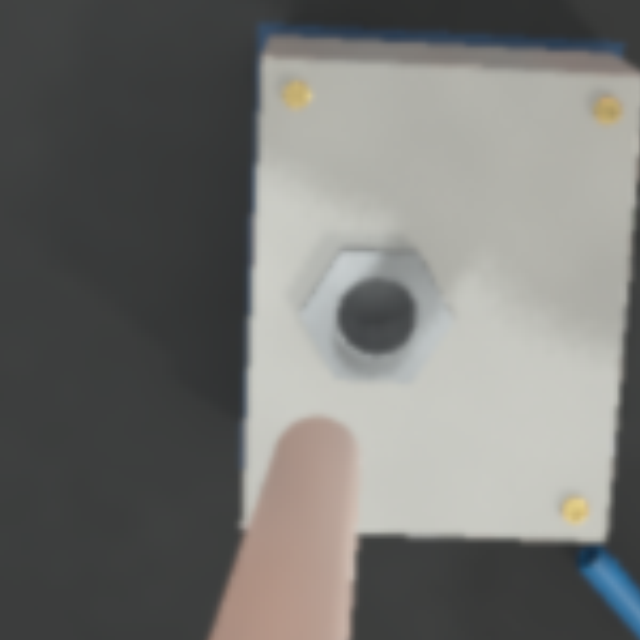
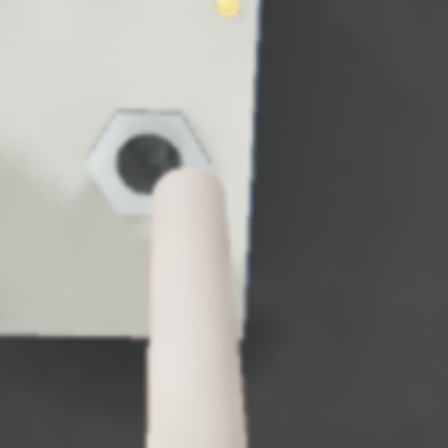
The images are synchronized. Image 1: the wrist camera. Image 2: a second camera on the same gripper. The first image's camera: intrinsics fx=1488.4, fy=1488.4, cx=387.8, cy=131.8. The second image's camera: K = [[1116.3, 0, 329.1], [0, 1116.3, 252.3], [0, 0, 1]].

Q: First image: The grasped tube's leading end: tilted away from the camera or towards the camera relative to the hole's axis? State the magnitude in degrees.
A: 9 degrees away
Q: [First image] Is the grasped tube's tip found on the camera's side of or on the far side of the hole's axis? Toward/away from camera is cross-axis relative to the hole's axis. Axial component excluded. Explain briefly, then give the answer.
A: The first image: leading end at [317, 460], hole at [377, 317]
The second image: leading end at [189, 199], hole at [148, 165]
Let g be the gap along the axis, d the offset away from the first image's camera, and s the offset to the right in the first image
s ≈ -8.8 mm
In the first image it looks 17.5 mm out along the axis: 0.29 g + 0.95 d + 0.06 s = 17.5
In the second image it looks 4.2 mm out along the axis: 0.37 g - 0.91 d + 0.19 s = 4.2
Solving: g = 35.7 mm, d = 8.1 mm
Answer: Far side
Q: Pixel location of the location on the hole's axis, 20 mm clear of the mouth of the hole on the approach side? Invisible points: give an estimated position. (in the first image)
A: [380, 360]
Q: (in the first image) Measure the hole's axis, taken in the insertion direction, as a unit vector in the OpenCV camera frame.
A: [-0.03, -0.17, 0.98]
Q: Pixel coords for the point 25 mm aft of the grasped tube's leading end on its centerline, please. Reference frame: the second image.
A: [192, 295]
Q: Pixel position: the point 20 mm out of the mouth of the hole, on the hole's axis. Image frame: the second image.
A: [142, 208]
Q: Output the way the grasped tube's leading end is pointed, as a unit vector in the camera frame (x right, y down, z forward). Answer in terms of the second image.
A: [-0.12, -0.57, 0.81]
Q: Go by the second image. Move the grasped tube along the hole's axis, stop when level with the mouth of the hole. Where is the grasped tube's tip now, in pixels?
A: [193, 123]
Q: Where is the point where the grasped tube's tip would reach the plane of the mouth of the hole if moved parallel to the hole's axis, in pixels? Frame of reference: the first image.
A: [320, 370]
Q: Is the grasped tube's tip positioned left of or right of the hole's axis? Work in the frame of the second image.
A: Right
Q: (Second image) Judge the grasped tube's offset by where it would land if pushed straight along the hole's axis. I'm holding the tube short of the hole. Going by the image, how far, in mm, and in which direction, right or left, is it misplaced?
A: 7.4 mm, right
